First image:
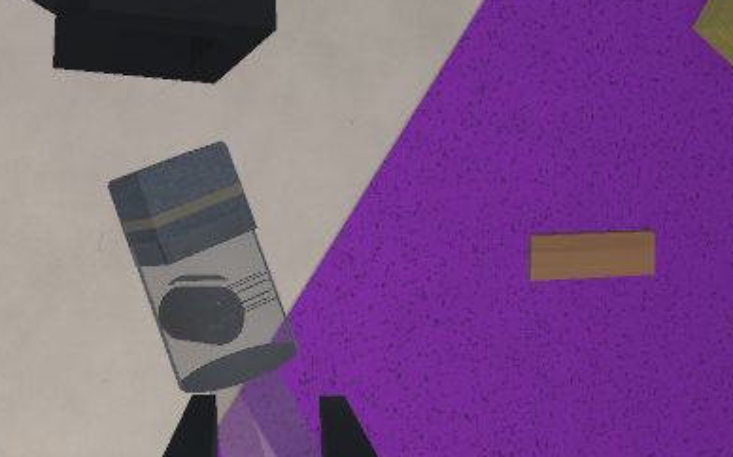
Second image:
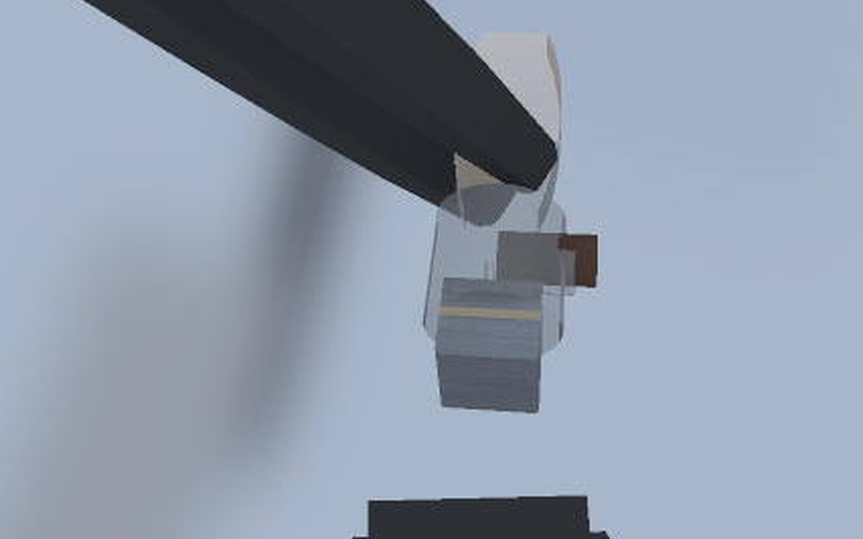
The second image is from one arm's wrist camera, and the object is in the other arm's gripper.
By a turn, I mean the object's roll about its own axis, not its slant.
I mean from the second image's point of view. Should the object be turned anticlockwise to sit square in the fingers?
No
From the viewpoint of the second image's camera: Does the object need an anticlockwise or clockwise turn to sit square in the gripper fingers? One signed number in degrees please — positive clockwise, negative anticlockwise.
+26
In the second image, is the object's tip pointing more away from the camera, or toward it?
Toward
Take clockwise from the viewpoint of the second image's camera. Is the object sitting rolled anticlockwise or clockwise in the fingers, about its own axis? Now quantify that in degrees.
26° anticlockwise
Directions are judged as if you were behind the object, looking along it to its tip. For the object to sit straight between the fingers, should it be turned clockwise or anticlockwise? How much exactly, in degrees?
26° anticlockwise
